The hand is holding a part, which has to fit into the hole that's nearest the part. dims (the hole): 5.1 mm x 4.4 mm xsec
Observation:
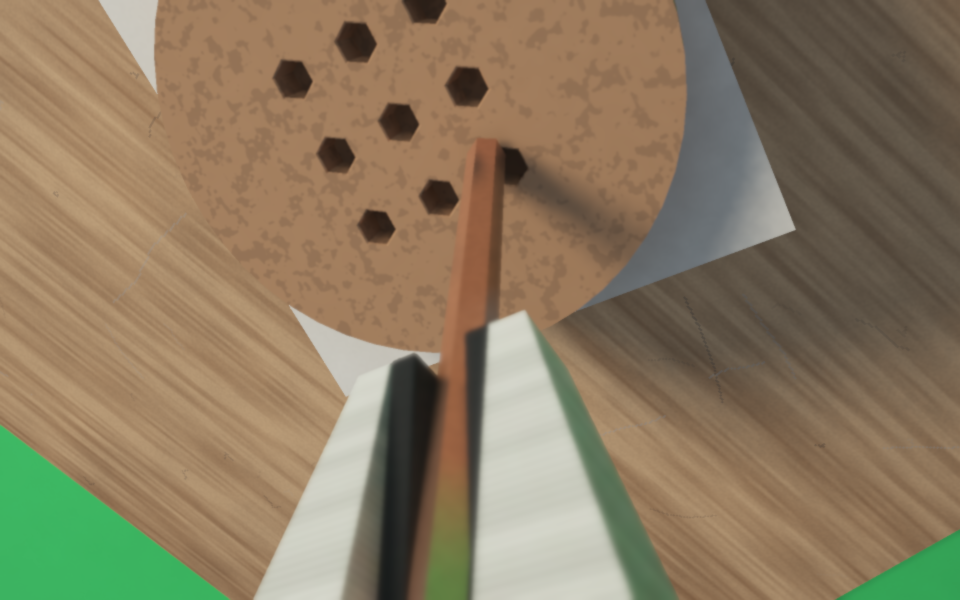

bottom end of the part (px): [486, 152]
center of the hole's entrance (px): [506, 167]
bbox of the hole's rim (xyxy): [487, 148, 526, 185]
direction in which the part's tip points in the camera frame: [0.05, -0.59, 0.81]
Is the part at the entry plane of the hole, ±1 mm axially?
yes
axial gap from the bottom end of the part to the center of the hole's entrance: 1 mm
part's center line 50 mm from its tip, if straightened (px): [317, 350]
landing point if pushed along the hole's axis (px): [487, 151]
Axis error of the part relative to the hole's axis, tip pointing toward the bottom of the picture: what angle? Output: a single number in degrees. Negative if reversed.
-11
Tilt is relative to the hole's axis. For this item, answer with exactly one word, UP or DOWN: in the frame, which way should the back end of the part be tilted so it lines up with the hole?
UP
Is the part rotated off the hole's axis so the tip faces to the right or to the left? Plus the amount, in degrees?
left, 10 deg
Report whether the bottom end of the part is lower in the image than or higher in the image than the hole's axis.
higher
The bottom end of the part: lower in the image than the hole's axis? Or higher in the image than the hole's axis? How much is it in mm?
higher, 2 mm
